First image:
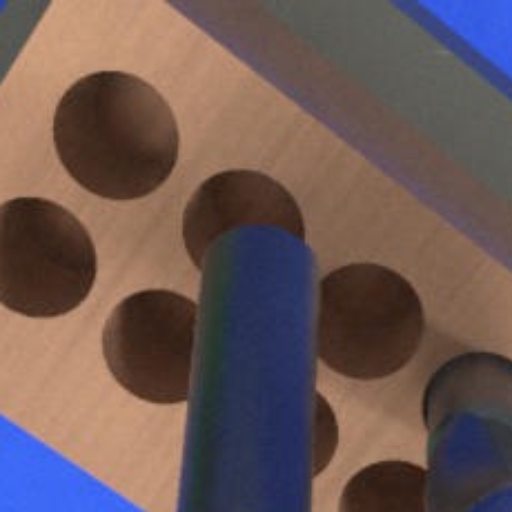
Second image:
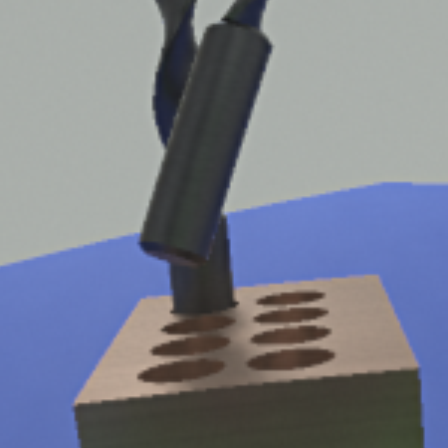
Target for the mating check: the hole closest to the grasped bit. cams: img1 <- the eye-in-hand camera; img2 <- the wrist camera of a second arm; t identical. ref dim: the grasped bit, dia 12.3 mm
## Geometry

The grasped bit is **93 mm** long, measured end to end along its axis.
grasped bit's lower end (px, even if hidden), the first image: (261, 264)
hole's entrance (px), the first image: (243, 231)
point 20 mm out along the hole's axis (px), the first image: (220, 273)
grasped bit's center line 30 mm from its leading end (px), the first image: (247, 475)
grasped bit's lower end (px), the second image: (170, 258)
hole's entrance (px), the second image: (190, 346)
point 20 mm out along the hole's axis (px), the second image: (177, 228)
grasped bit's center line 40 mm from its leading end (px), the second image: (238, 41)
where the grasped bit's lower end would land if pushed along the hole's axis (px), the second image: (180, 343)
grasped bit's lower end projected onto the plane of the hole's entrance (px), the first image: (275, 234)

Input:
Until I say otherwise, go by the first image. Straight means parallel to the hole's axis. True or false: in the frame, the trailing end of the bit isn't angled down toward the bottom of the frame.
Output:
False

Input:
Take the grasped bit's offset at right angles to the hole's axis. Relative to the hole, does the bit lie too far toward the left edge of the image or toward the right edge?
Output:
It lies too far toward the right edge.

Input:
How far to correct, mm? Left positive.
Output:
3.6 mm

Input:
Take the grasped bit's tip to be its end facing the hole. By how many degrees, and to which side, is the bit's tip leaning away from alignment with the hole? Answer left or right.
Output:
2 degrees, left

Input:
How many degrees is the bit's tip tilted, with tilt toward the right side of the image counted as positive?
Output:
-2°

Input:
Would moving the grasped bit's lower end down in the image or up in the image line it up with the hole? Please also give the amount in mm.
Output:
up, 0.3 mm

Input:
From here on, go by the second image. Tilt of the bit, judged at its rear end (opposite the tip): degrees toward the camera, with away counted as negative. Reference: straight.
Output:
-16°

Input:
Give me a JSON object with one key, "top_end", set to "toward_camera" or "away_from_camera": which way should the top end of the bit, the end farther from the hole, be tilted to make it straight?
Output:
{"top_end": "toward_camera"}

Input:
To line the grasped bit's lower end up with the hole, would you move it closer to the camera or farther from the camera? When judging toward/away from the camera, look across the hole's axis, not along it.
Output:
closer

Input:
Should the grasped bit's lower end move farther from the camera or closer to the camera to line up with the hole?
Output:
closer
